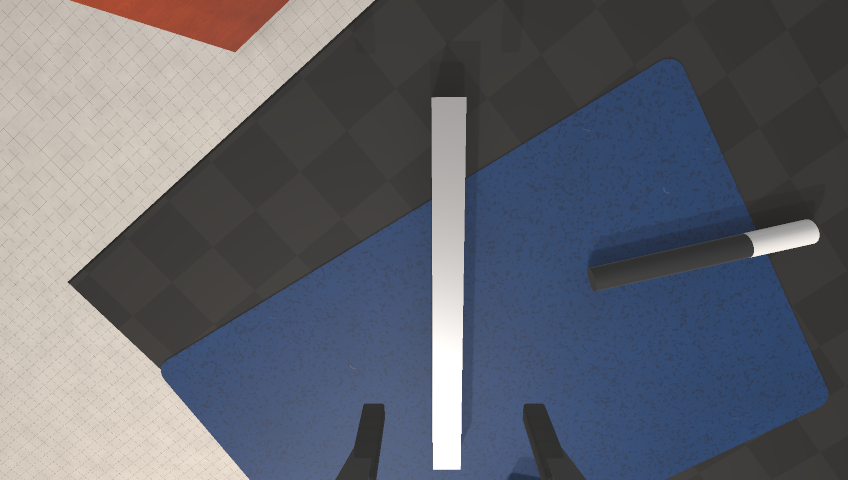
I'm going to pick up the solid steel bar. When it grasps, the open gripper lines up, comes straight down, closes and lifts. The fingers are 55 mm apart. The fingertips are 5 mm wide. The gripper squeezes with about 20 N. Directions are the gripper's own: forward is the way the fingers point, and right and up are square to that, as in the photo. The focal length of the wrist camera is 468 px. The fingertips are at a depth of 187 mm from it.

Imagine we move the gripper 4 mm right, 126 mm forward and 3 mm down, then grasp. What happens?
It's held firmly, and lifts cleanly.
